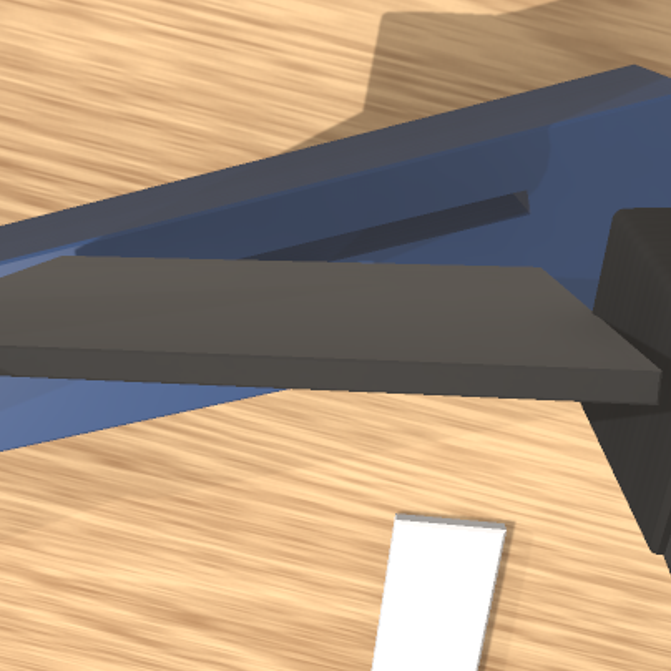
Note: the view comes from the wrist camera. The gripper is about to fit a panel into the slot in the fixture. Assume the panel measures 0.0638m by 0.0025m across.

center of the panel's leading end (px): (292, 270)
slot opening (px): (292, 258)
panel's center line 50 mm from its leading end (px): (236, 344)
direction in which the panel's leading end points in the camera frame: [0.16, -0.20, 0.97]
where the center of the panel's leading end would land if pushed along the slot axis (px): (292, 259)
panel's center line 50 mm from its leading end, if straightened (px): (292, 446)

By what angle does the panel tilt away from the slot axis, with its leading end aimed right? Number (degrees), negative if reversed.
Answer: 5

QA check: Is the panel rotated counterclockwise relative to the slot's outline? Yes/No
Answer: No

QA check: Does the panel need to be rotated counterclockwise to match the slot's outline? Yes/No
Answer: Yes

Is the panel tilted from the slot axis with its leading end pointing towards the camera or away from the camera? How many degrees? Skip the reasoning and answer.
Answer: away, 11 deg

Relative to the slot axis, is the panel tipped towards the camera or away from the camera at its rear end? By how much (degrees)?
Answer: towards, 11 deg
